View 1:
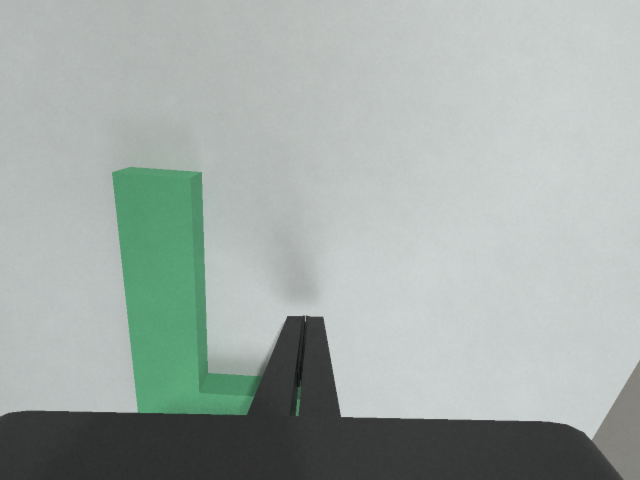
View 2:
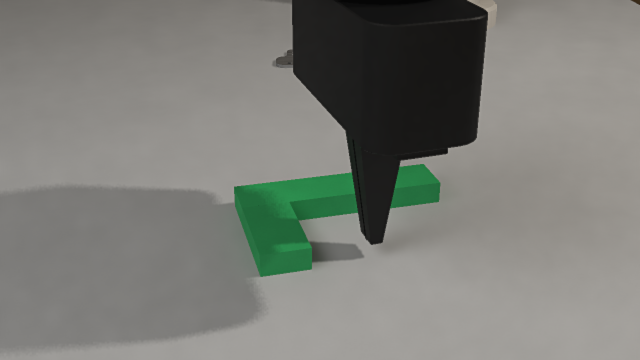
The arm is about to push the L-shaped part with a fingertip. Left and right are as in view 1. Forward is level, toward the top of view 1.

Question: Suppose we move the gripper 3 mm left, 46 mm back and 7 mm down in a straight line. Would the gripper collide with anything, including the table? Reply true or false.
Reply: true
